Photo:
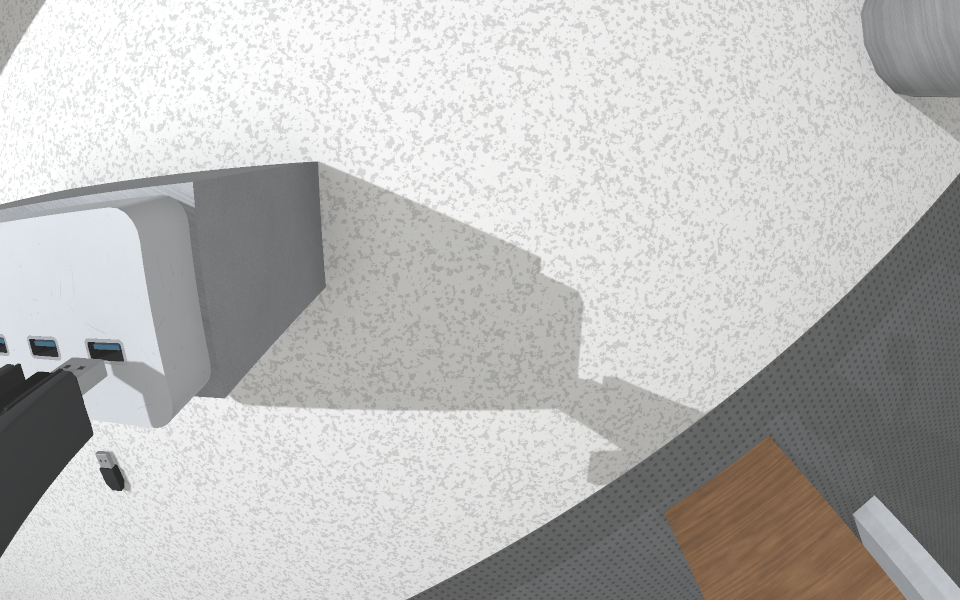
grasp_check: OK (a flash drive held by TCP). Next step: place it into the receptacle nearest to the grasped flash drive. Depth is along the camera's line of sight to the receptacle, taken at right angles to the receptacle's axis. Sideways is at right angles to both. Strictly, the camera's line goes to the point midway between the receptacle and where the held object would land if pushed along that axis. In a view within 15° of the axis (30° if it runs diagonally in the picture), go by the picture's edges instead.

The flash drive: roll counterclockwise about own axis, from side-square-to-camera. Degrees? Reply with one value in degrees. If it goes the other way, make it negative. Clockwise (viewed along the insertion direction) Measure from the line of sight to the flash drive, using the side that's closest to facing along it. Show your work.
Across its tip, its midline runs from [87, 357] to [92, 374]
Square to the camera, that would run from [85, 358] to [94, 373]
So it's rolled about 26° clockwise
Final answer: -26

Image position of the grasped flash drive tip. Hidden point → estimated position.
[89, 366]

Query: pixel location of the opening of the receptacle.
[105, 351]

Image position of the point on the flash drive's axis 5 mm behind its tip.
[78, 374]

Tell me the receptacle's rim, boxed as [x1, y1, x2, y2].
[86, 341, 124, 361]

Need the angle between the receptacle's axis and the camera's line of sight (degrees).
47

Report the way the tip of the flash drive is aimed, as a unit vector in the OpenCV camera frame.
[-0.02, -0.31, 0.95]

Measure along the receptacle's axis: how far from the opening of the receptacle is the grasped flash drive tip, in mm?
7.3 mm

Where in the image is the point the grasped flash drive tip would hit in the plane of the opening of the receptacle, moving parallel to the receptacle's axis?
[106, 354]

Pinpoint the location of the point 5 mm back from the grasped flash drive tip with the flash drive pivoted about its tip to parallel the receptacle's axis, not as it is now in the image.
[78, 374]
